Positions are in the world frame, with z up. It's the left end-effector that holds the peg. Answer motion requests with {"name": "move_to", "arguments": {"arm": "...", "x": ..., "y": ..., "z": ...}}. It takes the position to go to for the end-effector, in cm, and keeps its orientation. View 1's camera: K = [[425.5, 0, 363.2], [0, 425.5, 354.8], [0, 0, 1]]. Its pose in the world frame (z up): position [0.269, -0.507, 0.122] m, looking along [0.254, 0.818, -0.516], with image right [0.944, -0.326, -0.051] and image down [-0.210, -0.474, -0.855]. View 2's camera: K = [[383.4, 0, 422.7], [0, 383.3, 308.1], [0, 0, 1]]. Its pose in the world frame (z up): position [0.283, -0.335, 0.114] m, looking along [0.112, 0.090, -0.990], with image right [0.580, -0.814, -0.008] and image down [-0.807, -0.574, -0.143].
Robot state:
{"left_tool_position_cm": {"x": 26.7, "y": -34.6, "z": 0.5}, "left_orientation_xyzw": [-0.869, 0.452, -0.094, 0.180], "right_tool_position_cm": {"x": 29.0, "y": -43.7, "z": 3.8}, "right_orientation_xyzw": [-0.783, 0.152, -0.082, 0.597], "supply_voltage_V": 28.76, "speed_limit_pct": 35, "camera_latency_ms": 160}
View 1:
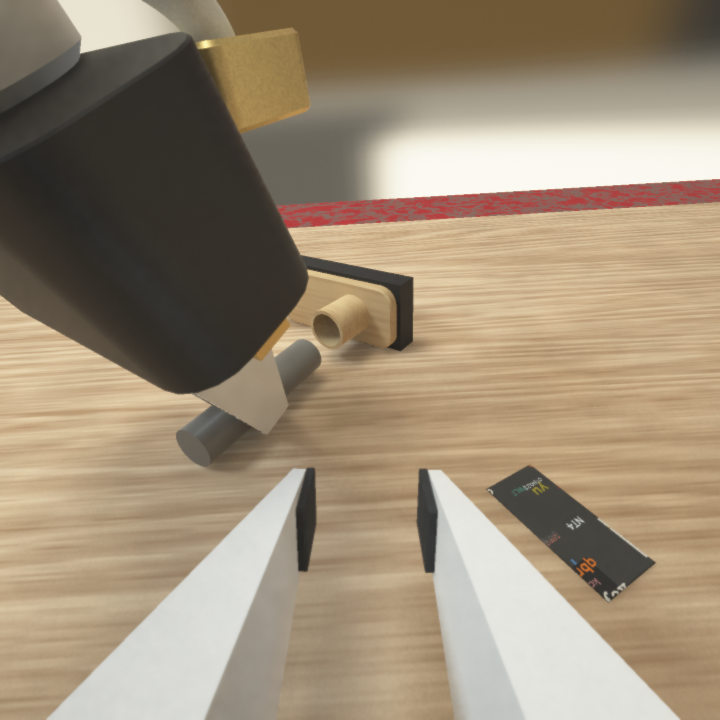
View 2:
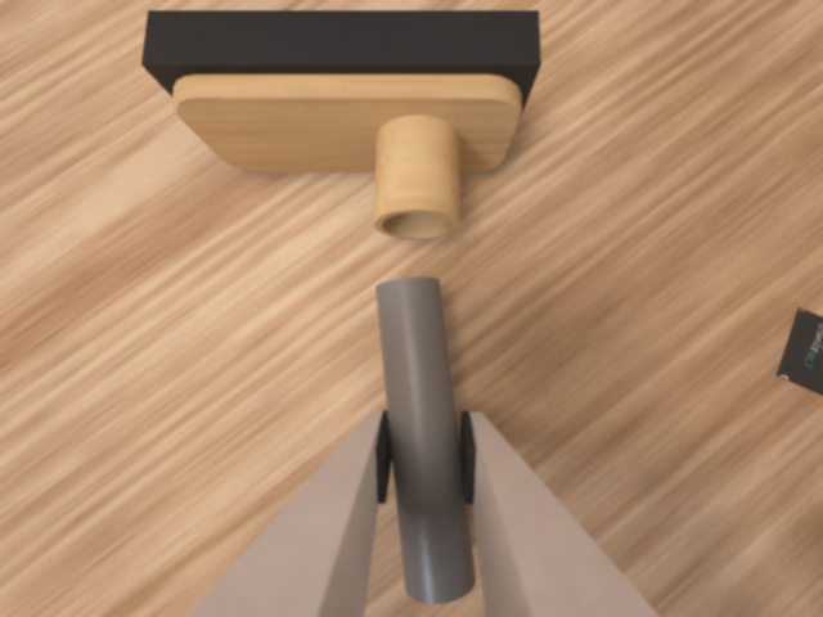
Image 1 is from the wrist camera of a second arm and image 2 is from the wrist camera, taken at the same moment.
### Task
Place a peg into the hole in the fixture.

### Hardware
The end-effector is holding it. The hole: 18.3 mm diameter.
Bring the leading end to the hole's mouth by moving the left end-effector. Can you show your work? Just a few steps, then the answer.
Now at {"x": 26.7, "y": -34.6, "z": 0.5}
Move by {"x": 1.3, "y": 0.5, "z": 0.9}
x: 26.7 + 1.3 = 28.0
y: -34.6 + 0.5 = -34.1
z: 0.5 + 0.9 = 1.4
Answer: {"name": "move_to", "arguments": {"arm": "left", "x": 28.0, "y": -34.1, "z": 1.4}}
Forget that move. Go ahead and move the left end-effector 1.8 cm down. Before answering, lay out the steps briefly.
Now at {"x": 26.7, "y": -34.6, "z": 0.5}
Move by {"x": 0.0, "y": 0.0, "z": -1.8}
x: 26.7 + 0.0 = 26.7
y: -34.6 + 0.0 = -34.6
z: 0.5 - 1.8 = -1.3
Answer: {"name": "move_to", "arguments": {"arm": "left", "x": 26.7, "y": -34.6, "z": -1.3}}
